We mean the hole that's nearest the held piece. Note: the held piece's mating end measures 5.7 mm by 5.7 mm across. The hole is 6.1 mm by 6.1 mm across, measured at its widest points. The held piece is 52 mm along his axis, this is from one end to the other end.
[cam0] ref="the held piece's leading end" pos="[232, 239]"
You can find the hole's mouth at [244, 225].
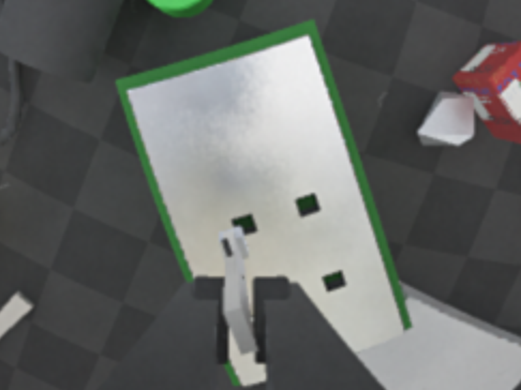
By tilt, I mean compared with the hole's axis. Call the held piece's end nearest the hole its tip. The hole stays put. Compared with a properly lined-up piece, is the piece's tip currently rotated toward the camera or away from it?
The tip is rotated 4° away from the camera.
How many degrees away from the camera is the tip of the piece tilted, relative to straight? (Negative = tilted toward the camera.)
4°
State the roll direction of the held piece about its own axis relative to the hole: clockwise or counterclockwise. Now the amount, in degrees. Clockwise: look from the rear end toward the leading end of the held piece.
Can't tell exactly from this view: probably between 22 degrees clockwise and 6 degrees counterclockwise. I'd look again from closer, or from another side.
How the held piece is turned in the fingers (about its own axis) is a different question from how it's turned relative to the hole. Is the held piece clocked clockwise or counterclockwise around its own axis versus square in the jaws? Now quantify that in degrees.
Unclear from this view: somewhere between 9 degrees counterclockwise and 37 degrees counterclockwise. I'd look again from closer, or from another side.
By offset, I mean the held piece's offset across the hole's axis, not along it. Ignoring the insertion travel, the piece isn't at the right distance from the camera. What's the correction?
Move it farther from the camera.
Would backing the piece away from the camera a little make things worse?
No
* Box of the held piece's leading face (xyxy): [218, 225, 247, 252]
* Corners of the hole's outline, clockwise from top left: [230, 219], [251, 213], [258, 231], [237, 237]
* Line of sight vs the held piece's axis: 17 degrees
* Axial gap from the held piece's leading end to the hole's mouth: 17 mm
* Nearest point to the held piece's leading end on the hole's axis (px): [246, 247]
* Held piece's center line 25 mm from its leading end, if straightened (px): [233, 281]
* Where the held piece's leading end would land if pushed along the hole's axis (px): [232, 218]
